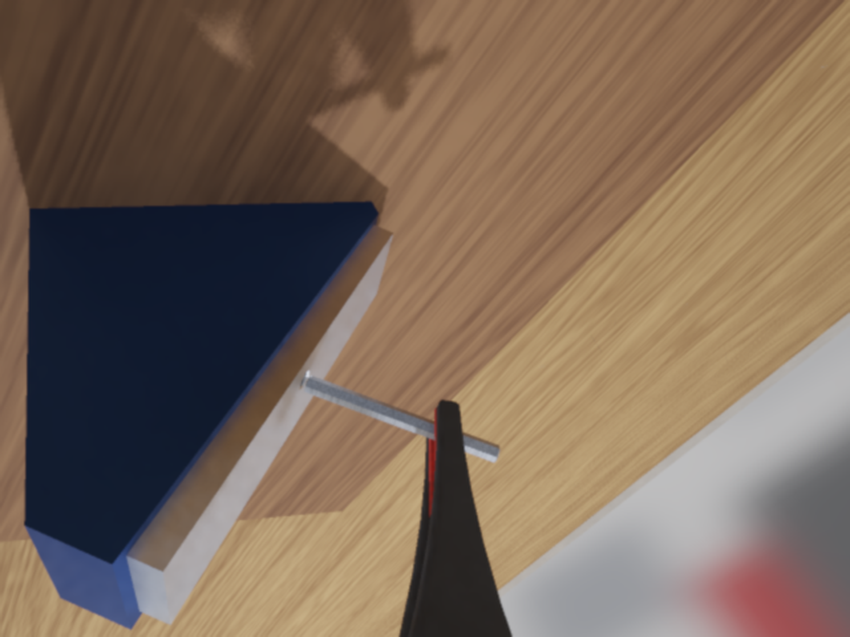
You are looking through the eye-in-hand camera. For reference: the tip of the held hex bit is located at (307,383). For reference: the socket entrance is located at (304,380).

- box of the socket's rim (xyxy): [300, 371, 308, 388]
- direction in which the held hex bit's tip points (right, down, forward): [-0.94, -0.34, 0.03]
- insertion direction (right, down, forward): [-0.92, -0.39, 0.03]
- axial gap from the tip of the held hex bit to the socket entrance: 0.11 cm
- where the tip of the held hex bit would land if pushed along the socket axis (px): (302,381)
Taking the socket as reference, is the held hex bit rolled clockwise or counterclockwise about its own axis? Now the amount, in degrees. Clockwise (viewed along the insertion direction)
Hard to tell from this view: probably between 20° clockwise and 14° counterclockwise. A closer look or another angle would help.
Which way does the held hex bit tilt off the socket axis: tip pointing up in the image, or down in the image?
down
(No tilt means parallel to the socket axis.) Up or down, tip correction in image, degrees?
Up 3°
